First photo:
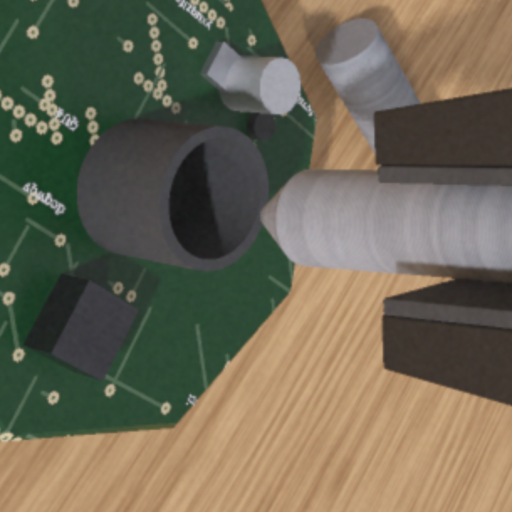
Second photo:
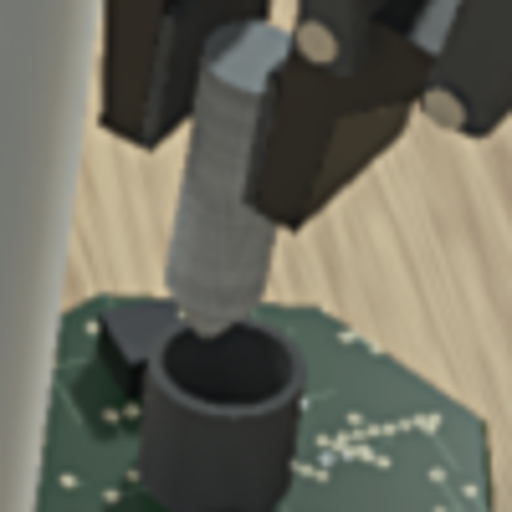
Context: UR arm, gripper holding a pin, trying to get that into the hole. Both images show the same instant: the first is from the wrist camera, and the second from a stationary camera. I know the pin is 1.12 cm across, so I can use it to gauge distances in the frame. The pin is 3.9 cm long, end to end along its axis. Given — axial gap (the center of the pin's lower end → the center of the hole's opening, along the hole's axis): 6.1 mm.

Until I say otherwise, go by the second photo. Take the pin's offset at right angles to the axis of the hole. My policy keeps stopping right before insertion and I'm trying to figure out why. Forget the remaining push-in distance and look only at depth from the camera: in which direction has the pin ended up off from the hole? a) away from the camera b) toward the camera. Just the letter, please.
b
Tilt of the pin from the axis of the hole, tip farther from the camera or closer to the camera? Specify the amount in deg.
farther, 3°
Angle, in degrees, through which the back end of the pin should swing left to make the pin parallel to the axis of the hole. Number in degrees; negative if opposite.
3
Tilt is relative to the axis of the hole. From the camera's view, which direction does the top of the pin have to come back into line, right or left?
Left
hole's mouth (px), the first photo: (216, 198)
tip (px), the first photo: (268, 215)
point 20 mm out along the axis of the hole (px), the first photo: (339, 217)
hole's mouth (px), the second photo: (227, 363)
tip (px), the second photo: (206, 327)
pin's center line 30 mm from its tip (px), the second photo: (246, 119)
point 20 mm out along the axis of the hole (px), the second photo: (244, 221)
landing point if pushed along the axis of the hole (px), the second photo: (201, 370)
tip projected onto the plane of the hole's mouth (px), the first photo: (233, 209)
